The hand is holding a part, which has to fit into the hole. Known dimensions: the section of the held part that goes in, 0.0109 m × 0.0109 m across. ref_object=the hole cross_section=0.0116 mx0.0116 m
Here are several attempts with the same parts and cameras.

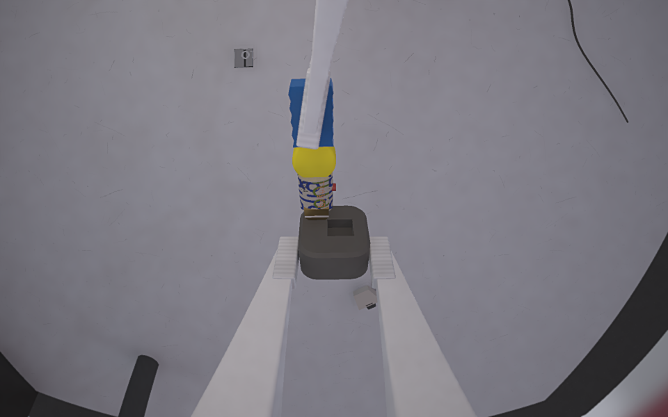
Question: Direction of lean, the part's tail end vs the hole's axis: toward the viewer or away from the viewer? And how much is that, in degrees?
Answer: toward, 6°
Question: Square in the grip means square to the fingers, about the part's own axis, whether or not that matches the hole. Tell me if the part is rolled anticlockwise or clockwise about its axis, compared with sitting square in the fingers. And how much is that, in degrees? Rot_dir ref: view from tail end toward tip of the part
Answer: 0°
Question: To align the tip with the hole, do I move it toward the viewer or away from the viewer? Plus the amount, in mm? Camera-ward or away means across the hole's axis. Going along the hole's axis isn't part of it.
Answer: toward, 8.2 mm

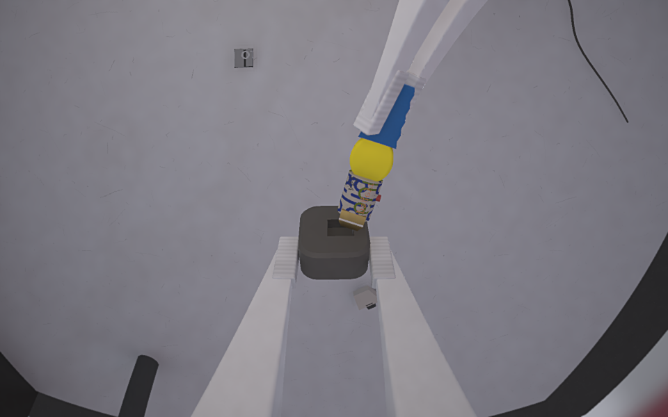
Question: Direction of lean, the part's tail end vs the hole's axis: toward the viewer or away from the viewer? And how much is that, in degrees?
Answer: away, 11°
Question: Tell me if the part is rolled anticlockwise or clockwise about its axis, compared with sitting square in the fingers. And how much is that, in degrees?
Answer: anticlockwise, 25°
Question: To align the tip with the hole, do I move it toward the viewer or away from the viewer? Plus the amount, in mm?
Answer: away, 0.2 mm

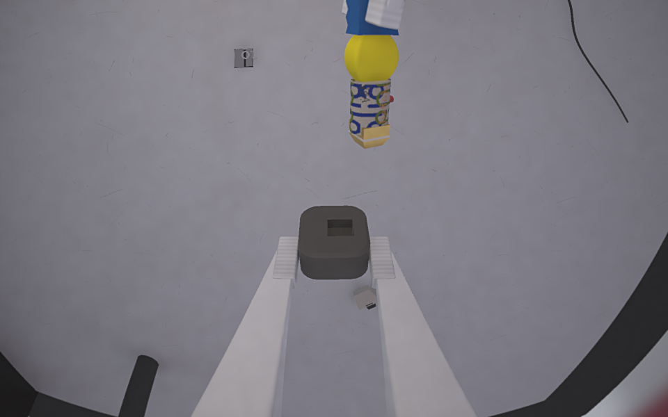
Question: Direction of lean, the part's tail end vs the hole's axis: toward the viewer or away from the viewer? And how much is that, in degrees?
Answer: away, 3°
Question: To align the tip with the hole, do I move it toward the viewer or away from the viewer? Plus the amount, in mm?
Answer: away, 1.9 mm

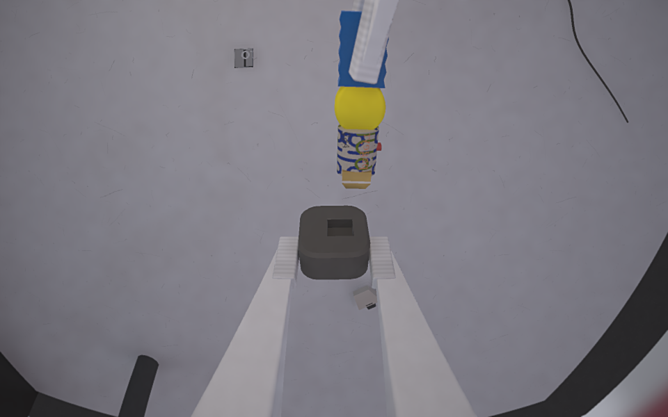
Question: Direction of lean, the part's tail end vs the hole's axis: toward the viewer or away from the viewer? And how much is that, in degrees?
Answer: away, 2°
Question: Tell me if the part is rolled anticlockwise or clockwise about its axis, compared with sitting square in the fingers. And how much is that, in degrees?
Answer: clockwise, 7°
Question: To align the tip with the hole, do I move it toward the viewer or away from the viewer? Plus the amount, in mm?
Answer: away, 3.3 mm

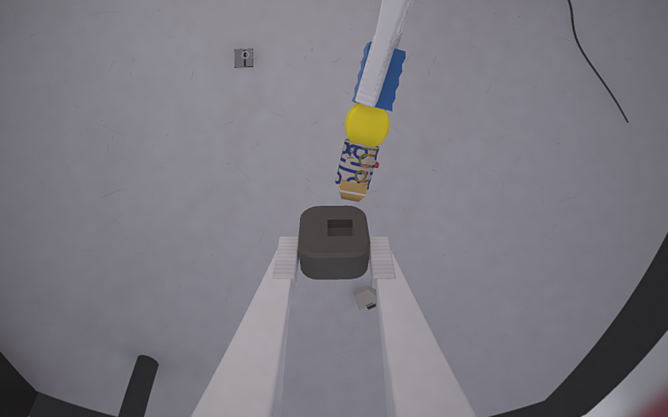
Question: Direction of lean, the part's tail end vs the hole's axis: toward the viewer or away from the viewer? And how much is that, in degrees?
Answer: away, 17°
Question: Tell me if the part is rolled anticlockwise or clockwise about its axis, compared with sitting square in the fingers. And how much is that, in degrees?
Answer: anticlockwise, 18°
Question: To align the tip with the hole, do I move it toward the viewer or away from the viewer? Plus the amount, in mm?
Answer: toward, 3.3 mm

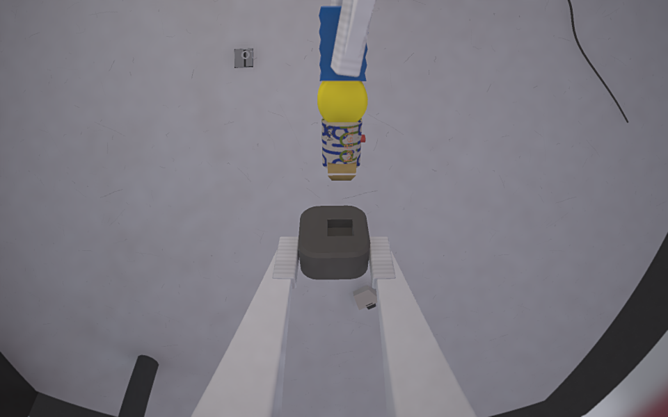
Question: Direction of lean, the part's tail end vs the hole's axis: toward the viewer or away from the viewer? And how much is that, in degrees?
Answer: 0°
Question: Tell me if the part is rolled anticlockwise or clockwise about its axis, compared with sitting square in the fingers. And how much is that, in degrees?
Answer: clockwise, 10°
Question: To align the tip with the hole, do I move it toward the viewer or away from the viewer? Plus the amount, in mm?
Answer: toward, 0.1 mm

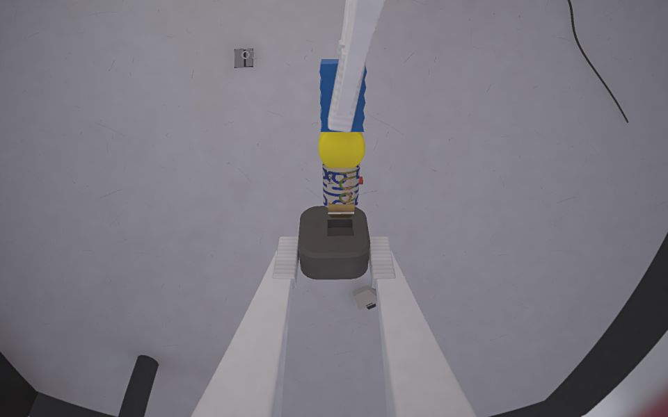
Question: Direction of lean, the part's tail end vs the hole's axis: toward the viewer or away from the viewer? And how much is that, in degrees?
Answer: 0°
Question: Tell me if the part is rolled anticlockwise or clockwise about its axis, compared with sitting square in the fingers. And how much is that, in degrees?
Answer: 0°
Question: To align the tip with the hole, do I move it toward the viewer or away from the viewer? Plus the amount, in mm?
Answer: 0.0 mm

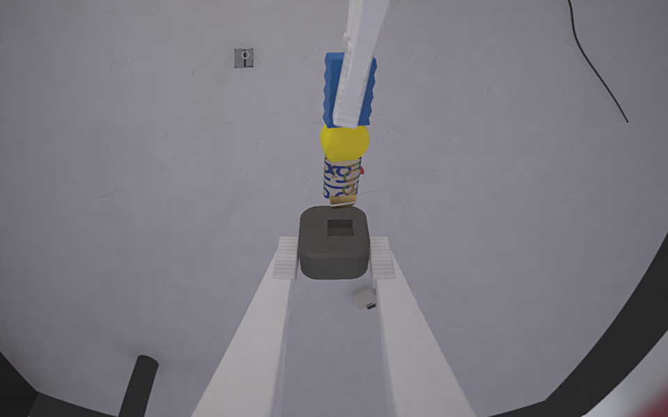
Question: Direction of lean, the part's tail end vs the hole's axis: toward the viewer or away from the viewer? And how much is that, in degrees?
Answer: toward, 6°
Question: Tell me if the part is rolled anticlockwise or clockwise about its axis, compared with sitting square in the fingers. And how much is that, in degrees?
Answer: anticlockwise, 13°
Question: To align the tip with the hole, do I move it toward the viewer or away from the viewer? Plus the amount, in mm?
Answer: toward, 2.9 mm
